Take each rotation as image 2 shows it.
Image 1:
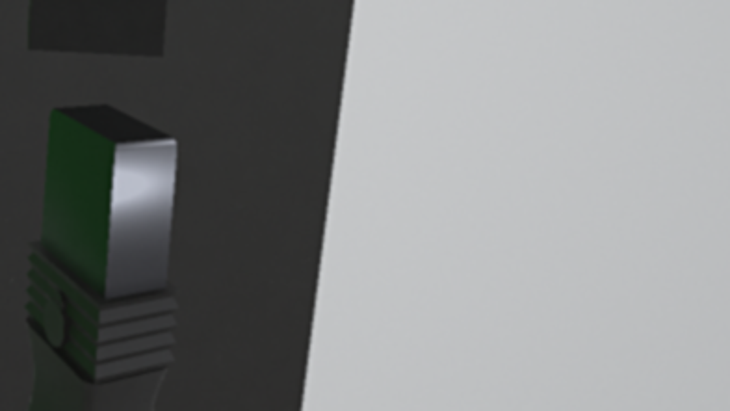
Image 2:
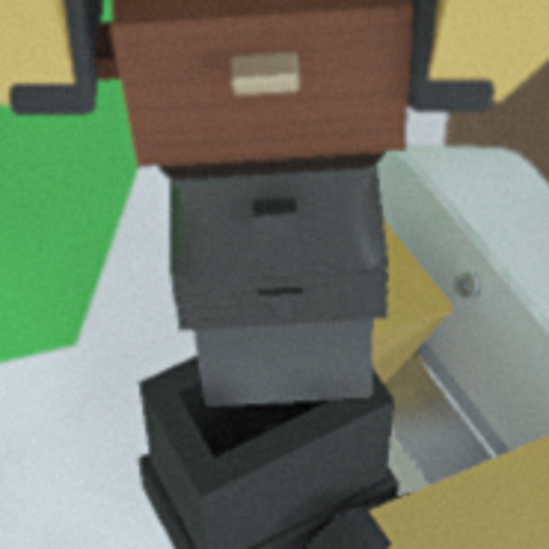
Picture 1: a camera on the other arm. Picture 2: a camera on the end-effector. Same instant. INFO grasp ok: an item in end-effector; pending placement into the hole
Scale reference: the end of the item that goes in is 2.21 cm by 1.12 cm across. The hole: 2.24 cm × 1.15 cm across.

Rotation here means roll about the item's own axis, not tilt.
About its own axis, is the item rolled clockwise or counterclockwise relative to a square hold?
counterclockwise
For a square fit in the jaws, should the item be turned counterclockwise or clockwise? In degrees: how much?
2° clockwise
